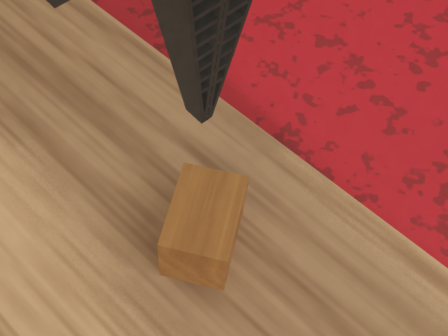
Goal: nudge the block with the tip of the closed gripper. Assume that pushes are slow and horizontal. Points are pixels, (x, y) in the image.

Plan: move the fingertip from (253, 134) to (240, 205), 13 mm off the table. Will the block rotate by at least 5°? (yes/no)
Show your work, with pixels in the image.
In the image, it goes mostly down.
The center of mass is at (203, 226).
The push's line passes right of the center of mass.
Pushing down, right of the center of mass, turns it clockwise.
Answer: yes
